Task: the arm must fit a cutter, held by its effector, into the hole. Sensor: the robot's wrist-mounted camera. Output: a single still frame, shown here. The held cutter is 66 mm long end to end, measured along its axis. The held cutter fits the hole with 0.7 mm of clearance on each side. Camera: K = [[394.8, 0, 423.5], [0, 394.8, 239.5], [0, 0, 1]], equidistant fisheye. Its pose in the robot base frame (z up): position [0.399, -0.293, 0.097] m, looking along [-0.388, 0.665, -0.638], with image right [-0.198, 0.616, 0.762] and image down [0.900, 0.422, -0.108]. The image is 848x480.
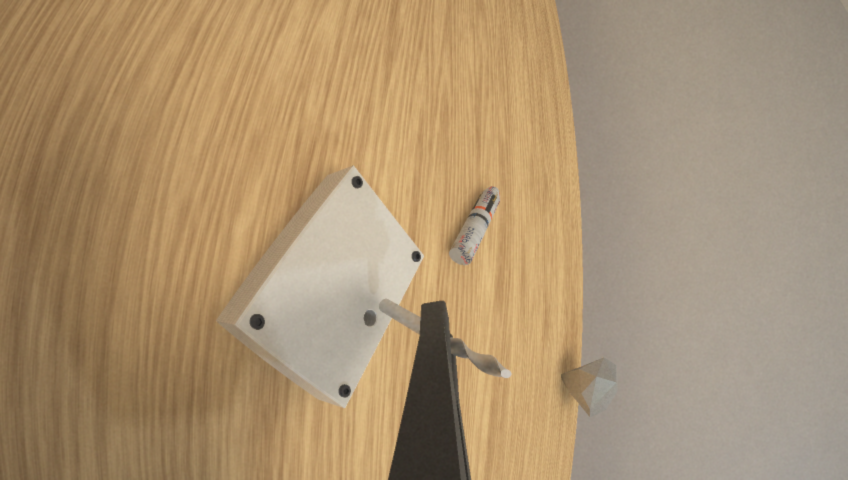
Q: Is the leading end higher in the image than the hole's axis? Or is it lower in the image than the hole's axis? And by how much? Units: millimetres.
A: 5.7 mm higher
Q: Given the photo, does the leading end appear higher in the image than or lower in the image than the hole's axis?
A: higher
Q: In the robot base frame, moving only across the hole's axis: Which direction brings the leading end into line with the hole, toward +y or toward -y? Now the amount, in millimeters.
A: 0.9 mm +y
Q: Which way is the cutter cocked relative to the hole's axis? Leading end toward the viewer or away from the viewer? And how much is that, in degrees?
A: 9.9° away
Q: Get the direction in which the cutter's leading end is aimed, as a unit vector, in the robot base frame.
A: [-0.35, 0.07, -0.94]
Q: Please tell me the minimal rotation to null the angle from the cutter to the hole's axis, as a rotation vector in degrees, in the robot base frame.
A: [-4, -20, 0]
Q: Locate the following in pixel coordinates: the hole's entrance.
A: (370, 318)
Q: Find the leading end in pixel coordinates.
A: (384, 304)
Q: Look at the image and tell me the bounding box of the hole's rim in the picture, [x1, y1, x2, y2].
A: [364, 309, 376, 326]
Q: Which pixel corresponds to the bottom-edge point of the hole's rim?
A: (370, 326)
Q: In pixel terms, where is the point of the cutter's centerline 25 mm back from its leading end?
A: (421, 326)
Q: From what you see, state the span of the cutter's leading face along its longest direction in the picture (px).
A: 11
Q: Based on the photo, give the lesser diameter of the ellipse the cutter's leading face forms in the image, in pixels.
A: 9
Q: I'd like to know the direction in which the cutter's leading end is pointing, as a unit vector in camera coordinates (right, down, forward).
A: [-0.60, -0.18, 0.78]
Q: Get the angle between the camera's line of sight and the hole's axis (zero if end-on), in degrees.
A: 42.0
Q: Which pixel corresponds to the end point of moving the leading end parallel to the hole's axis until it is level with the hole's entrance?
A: (372, 304)
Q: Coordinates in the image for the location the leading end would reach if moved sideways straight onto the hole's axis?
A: (382, 318)
